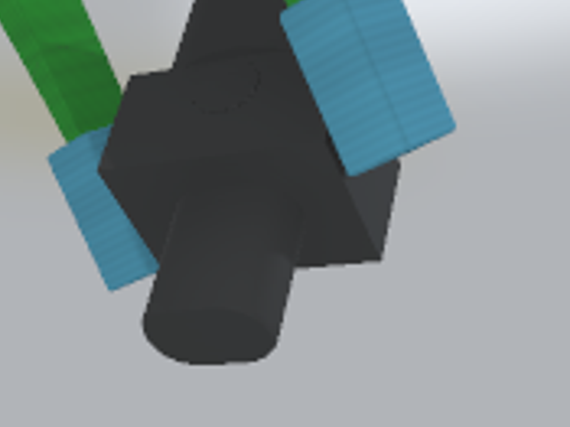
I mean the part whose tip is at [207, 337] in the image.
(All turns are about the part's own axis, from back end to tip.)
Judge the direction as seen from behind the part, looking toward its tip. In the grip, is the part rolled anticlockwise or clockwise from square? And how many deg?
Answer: 22° anticlockwise
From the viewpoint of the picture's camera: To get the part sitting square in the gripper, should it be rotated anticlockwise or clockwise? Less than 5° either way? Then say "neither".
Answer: Anticlockwise
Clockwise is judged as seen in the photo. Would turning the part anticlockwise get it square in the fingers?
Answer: Yes
